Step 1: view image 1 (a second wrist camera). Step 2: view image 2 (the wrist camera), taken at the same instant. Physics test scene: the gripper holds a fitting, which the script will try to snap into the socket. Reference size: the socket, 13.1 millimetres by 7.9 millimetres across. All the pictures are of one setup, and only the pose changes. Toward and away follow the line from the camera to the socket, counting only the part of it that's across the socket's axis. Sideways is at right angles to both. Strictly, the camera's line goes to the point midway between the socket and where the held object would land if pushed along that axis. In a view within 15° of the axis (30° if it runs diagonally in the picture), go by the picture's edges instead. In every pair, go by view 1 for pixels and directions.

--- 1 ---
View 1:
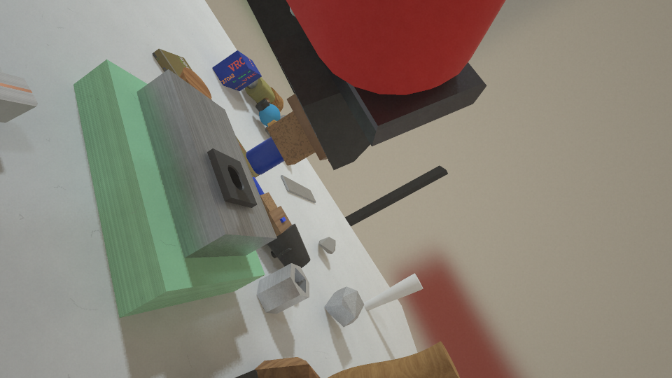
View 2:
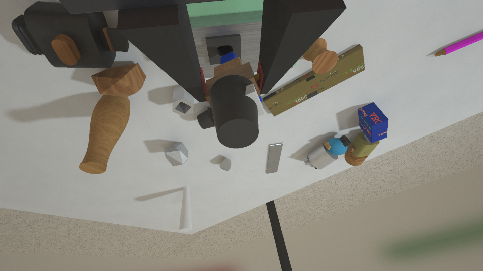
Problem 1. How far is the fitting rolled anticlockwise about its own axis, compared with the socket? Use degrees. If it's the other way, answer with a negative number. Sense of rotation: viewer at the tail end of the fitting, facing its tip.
+20
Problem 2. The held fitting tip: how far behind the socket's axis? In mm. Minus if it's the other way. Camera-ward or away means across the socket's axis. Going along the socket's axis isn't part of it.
+1.1
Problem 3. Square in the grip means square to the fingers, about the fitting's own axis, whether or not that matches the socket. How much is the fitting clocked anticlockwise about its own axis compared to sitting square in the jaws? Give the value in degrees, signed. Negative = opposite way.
+20
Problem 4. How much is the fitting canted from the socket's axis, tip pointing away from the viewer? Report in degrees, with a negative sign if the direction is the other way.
+5

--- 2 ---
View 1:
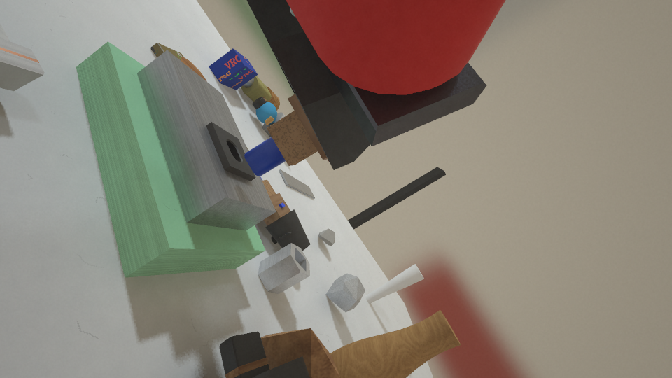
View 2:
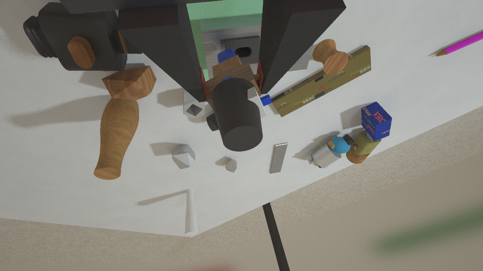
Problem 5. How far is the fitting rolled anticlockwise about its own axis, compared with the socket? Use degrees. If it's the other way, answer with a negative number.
+22
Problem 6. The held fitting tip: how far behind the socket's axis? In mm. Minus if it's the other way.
-11.2
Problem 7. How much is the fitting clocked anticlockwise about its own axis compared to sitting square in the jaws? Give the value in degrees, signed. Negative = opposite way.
+21
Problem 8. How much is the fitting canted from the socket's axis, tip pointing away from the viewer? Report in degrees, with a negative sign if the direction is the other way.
+1

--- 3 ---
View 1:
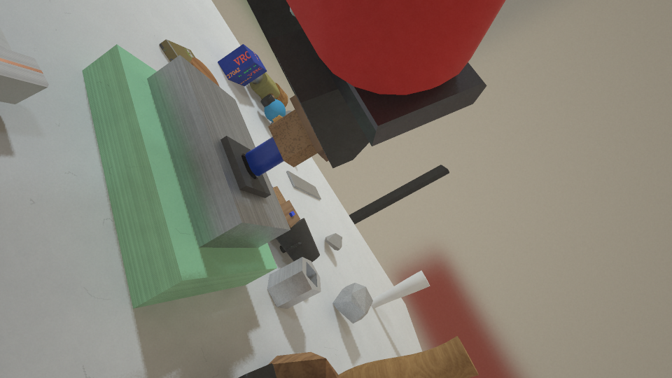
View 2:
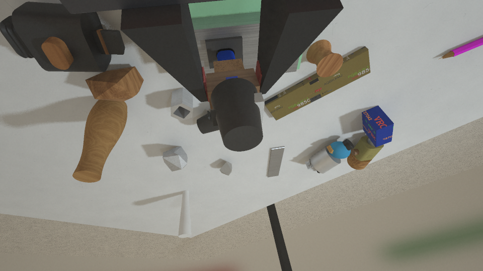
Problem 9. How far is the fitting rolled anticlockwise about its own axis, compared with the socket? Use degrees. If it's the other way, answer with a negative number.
0
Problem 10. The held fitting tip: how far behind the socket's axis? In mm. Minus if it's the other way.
0.0
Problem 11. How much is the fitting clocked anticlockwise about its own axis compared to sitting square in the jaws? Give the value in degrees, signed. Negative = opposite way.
0
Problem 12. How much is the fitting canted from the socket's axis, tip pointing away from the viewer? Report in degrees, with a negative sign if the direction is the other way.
0
